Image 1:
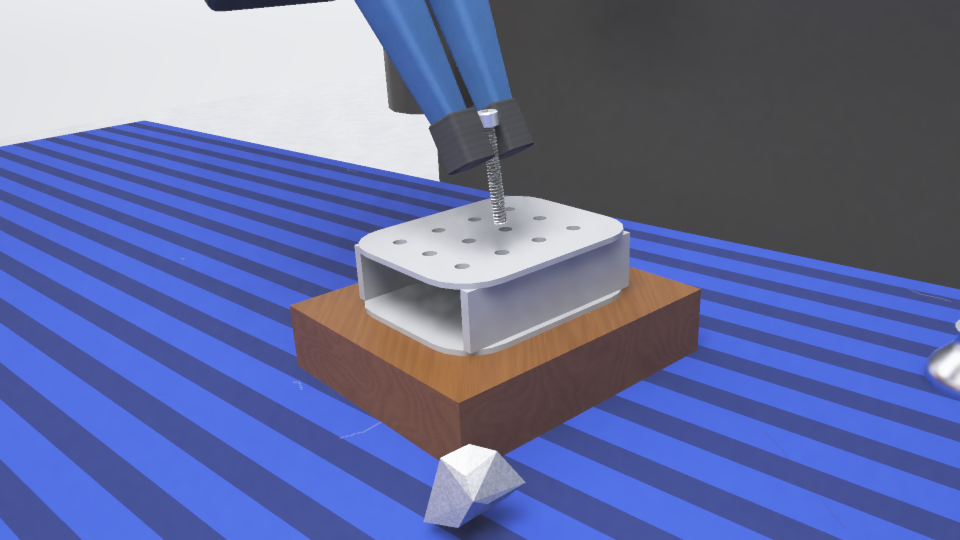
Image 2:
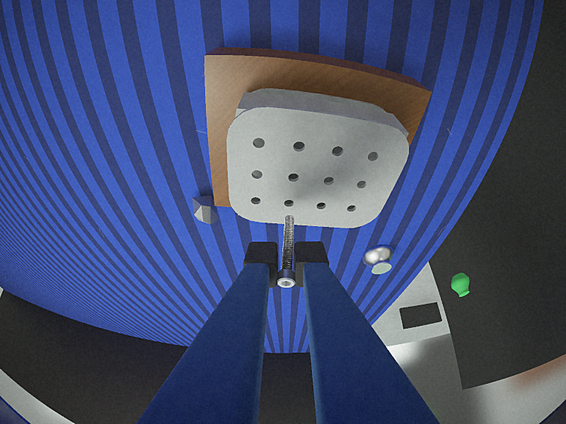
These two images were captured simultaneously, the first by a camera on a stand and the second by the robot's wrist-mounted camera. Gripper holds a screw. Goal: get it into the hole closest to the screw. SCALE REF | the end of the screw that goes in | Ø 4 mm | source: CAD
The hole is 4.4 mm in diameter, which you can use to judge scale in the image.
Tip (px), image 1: (500, 222)
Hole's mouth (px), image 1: (502, 252)
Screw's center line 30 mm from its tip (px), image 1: (486, 117)
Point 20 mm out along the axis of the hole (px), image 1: (499, 184)
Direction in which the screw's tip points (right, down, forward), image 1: [0.13, 0.93, 0.35]
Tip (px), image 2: (289, 218)
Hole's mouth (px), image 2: (288, 203)
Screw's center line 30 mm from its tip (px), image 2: (286, 279)
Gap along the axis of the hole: 8.9 mm
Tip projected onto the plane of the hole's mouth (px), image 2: (289, 203)
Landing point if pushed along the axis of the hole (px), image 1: (501, 252)
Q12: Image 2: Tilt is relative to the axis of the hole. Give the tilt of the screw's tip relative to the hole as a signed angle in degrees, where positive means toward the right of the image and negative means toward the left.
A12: +3.1°
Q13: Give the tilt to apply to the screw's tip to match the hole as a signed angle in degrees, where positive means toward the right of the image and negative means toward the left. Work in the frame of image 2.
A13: -3.1°
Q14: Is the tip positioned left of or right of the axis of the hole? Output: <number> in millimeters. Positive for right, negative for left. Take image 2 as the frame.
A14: 0.1
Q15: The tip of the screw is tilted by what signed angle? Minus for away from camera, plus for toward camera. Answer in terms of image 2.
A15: -4.3°
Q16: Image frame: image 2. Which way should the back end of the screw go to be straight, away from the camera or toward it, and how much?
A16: Away from the camera, 4.3 degrees.
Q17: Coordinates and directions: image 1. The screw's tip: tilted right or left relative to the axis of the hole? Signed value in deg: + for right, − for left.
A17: 5.3
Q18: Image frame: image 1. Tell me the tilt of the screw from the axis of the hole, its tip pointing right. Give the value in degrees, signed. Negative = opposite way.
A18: 5.3
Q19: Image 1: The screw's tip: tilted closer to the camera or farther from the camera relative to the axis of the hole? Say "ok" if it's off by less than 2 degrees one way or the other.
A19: ok
